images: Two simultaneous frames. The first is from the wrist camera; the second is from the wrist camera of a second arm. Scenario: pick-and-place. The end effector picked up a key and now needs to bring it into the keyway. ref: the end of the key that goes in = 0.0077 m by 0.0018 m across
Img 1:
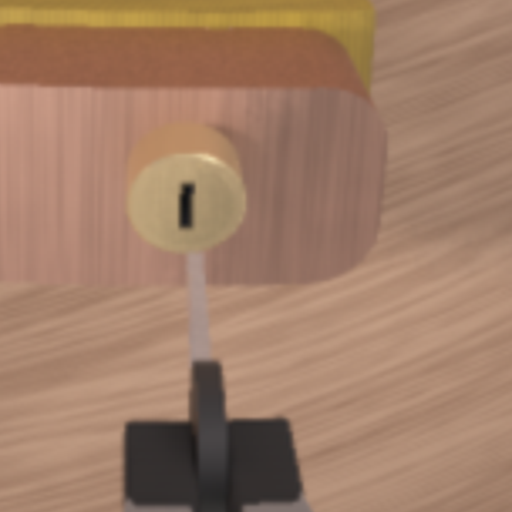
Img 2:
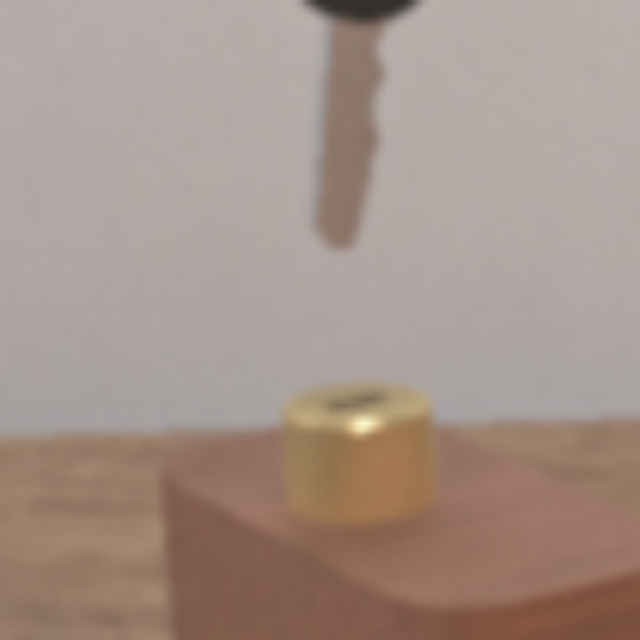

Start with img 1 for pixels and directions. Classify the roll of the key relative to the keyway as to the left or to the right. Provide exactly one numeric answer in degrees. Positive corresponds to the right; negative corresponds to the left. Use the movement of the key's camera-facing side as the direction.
-0.4
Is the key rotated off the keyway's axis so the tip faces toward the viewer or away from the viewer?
Toward
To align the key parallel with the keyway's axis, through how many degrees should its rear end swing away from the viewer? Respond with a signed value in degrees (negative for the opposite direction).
-8.2
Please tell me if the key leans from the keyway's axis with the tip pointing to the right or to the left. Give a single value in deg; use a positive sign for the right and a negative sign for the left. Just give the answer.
+1.1
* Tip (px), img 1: [193, 260]
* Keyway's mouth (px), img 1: [186, 205]
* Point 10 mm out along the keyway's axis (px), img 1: [189, 238]
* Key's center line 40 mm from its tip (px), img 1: [208, 485]
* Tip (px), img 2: [340, 248]
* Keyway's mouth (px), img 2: [356, 402]
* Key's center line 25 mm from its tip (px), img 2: [357, 17]
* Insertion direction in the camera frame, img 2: [0.04, 0.92, 0.38]
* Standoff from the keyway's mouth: 18 mm
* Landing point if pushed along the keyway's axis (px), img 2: [347, 404]
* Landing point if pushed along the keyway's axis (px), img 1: [187, 199]
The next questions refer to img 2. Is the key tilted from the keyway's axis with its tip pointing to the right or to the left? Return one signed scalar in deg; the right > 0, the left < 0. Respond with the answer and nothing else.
-7.2
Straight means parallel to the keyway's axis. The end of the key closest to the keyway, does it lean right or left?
It leans left.
